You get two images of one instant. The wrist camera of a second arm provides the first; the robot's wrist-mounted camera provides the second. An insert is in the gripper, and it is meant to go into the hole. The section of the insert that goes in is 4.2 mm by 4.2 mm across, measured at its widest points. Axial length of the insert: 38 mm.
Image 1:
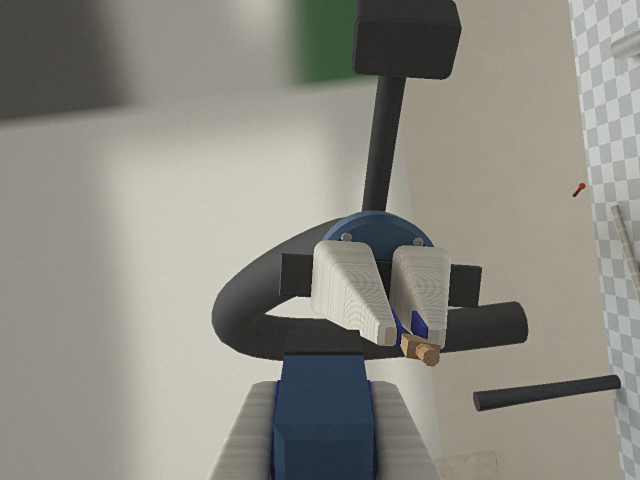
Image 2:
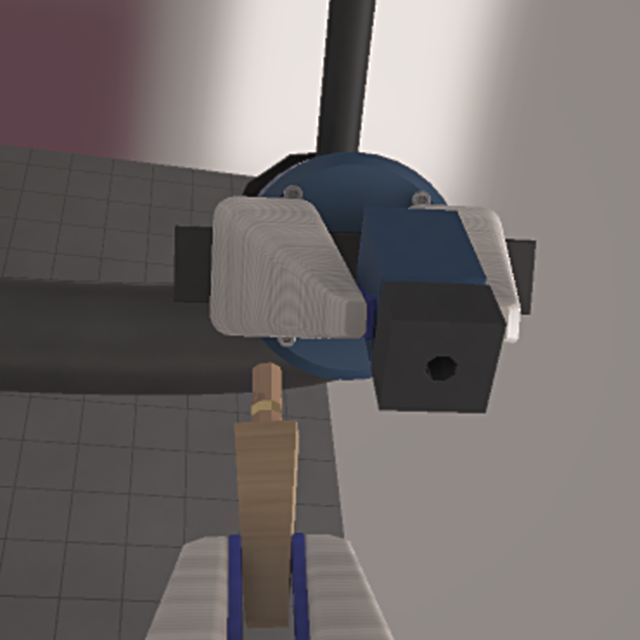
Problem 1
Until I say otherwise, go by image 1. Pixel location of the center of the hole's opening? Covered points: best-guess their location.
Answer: (323, 361)
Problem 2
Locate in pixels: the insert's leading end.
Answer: (431, 358)
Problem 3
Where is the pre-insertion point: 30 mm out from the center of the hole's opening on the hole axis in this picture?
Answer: (323, 313)
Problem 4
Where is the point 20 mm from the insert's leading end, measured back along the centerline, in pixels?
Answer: (416, 346)
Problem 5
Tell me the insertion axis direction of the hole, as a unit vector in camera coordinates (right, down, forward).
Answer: [0.00, 0.27, -0.96]
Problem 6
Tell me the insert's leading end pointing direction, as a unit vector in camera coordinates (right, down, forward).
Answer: [0.00, -0.05, -1.00]
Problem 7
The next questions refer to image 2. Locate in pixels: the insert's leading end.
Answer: (266, 370)
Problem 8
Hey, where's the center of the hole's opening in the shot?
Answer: (441, 368)
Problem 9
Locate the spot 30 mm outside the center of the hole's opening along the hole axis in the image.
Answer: (484, 511)
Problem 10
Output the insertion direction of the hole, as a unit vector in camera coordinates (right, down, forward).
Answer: [-0.03, -0.54, 0.84]
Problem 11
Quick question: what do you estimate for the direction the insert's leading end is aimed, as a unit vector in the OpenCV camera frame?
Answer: [-0.01, -0.77, 0.63]
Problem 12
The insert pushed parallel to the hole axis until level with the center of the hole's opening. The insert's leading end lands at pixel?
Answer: (266, 362)
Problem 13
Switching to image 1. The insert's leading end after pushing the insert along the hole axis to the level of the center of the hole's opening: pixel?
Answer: (433, 361)
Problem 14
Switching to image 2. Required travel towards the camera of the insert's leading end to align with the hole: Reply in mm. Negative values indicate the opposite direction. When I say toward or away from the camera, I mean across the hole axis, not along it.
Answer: -6
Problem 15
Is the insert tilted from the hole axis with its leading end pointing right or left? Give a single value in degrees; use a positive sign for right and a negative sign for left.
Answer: +4
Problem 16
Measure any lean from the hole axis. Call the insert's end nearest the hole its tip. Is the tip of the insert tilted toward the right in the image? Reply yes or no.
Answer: yes
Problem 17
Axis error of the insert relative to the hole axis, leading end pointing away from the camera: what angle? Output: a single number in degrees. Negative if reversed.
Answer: -18
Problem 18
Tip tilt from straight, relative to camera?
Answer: 18° toward the camera.
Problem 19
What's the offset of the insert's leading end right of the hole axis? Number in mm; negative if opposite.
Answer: -26
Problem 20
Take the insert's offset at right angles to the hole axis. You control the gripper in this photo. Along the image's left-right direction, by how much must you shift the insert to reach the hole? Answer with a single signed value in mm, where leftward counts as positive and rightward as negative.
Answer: -26 mm
